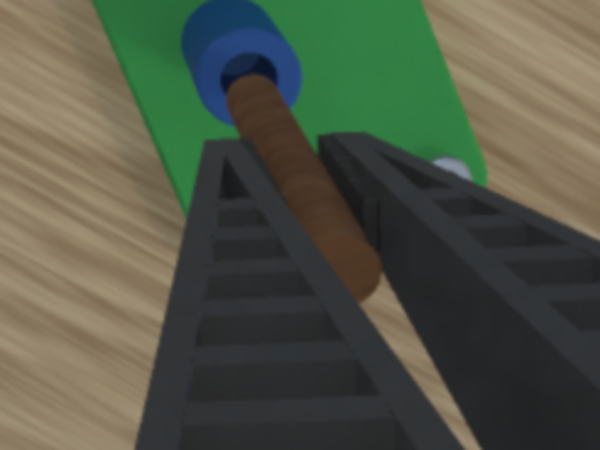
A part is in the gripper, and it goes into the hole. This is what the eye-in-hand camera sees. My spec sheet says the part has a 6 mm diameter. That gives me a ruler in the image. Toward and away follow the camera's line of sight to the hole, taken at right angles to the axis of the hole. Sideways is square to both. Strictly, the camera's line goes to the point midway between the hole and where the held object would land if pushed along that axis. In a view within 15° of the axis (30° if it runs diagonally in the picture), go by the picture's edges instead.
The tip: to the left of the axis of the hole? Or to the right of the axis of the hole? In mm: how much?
left, 0.7 mm
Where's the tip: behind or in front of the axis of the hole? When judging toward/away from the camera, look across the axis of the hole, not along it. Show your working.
Tip at [252, 100], hole at [249, 79]
Gap along the axis ≈ 2.8 mm
Pushed straight in, it lands at [249, 93]
Its miss has a component of 11.9 px away from the viewer
Scale that way ≈ 8.38 px/mm
Offset = 11.9 / 8.38 = 1.4 mm
Final answer: behind
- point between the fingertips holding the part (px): [284, 159]
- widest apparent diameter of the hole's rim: 58 px
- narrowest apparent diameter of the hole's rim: 54 px
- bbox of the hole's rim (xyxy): [220, 52, 278, 107]
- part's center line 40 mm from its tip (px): [328, 245]
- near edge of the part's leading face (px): [240, 77]
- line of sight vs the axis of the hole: 19°
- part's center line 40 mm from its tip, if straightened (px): [328, 245]
